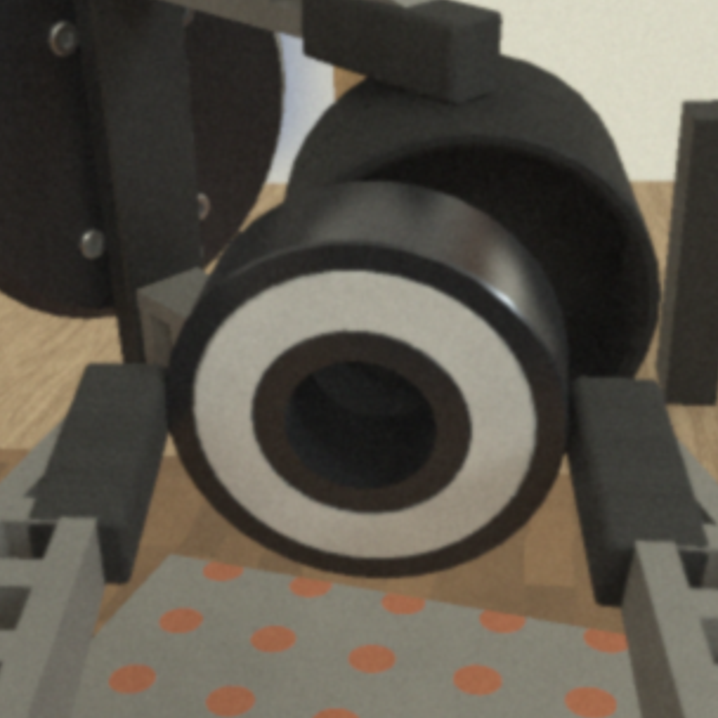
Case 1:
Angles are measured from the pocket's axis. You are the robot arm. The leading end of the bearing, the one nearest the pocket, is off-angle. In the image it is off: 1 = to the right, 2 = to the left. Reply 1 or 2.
1
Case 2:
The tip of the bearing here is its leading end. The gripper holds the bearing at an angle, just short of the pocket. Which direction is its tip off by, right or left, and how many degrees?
Right, 6.3 degrees
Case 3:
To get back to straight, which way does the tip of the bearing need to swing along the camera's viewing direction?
Toward the camera
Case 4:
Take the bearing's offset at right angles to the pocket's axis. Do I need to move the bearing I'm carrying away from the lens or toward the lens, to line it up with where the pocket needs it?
I need to move it away from the lens.
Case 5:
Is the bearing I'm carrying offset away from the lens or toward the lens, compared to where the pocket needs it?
It's offset toward the lens.
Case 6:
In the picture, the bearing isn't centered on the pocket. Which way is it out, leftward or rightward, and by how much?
Leftward, 10 mm
